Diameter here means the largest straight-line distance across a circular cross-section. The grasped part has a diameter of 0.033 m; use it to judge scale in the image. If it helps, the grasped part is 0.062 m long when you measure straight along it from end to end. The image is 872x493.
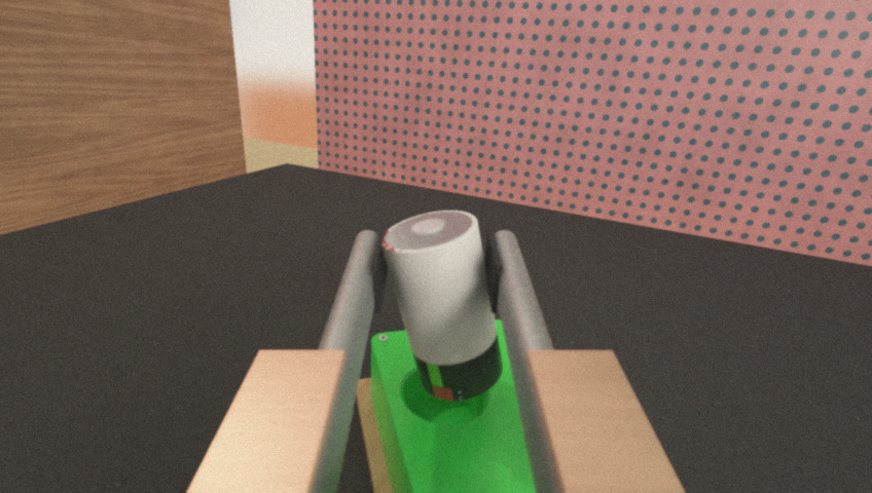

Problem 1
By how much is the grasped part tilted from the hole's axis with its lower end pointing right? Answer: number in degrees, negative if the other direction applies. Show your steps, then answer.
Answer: Lower end at (461, 369)
50 mm back along its center line: (435, 257)
If it were straight, that would be at (475, 253)
The difference has a component of 39.2 px left
At about 2.89 px/mm, that's 39.2 / 2.89 = 13.6 mm
Its back end leans asin(13.6 / 50) = 16° that way, so its lower end points right
Answer: 16
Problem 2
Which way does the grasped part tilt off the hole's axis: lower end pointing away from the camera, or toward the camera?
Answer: Away
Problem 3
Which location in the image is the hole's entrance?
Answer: (444, 390)
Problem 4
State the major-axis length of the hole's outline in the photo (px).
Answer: 84 px
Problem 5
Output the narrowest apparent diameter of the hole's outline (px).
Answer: 59 px
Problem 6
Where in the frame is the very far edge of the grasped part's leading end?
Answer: (462, 342)
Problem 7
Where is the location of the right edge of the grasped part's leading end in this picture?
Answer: (503, 366)
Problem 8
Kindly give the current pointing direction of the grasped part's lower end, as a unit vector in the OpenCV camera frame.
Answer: [0.20, 0.89, 0.41]
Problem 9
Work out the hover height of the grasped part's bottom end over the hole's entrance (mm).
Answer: 12.2 mm
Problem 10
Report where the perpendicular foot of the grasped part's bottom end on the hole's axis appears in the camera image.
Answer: (447, 365)
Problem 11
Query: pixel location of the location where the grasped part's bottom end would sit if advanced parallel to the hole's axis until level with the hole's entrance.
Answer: (458, 393)
